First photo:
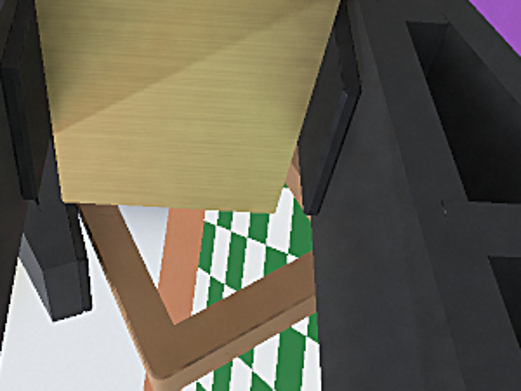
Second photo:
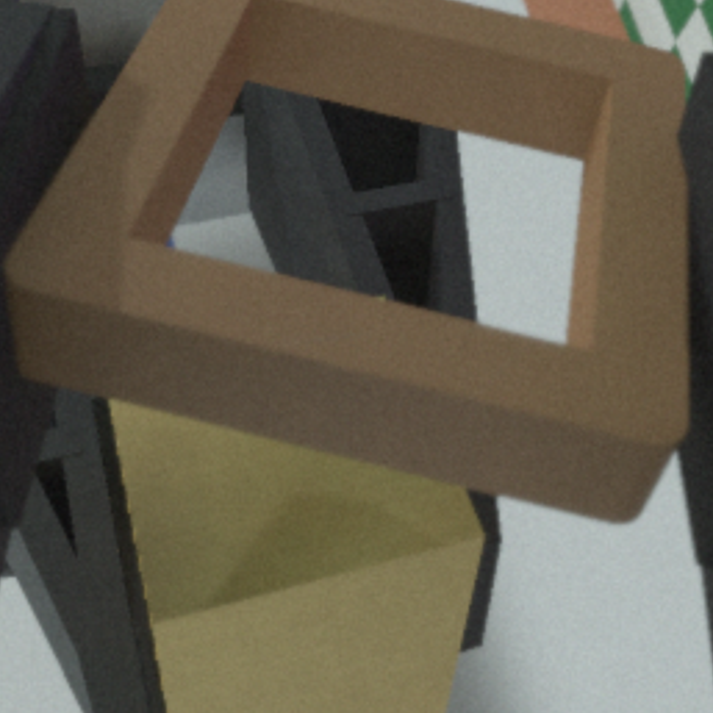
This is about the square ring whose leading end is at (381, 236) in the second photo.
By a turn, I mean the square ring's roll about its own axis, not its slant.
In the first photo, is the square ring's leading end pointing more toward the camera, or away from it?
Toward
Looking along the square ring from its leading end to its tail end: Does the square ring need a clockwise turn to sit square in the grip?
Yes
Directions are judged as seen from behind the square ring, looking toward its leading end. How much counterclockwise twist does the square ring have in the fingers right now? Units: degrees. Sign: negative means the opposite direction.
-9
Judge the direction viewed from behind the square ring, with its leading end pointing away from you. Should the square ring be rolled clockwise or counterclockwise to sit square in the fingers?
Counterclockwise
